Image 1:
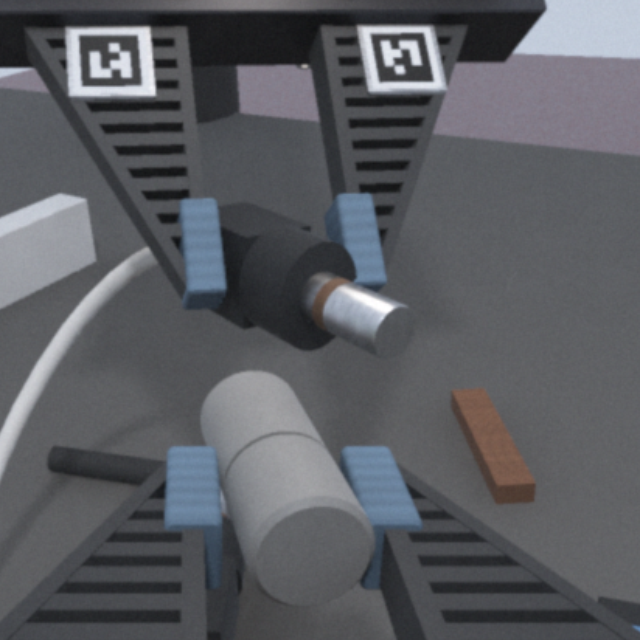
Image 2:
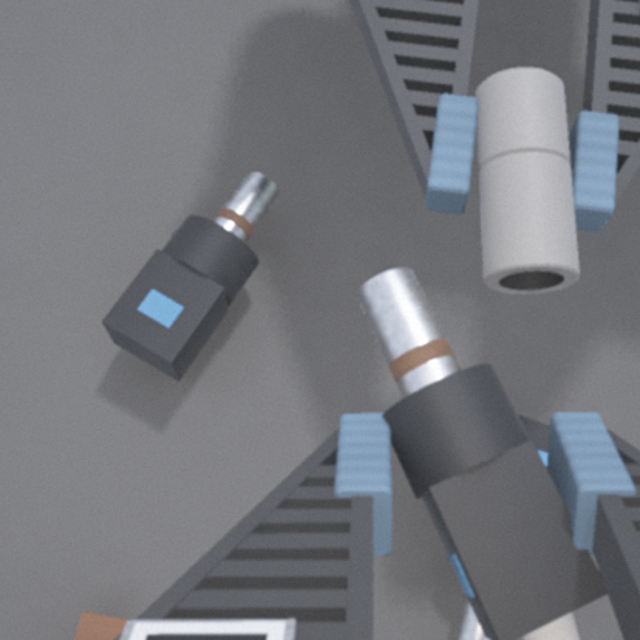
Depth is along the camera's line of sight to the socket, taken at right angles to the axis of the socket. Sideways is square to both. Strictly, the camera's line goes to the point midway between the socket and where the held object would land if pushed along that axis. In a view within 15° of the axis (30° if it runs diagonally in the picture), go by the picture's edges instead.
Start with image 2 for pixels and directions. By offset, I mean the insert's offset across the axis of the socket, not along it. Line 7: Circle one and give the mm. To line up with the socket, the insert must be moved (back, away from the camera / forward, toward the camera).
Back, away from the camera, 14 mm
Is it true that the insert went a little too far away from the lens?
No
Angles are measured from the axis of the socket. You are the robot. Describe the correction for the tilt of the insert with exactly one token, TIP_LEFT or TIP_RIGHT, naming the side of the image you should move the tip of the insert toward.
TIP_RIGHT
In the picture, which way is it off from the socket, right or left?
left
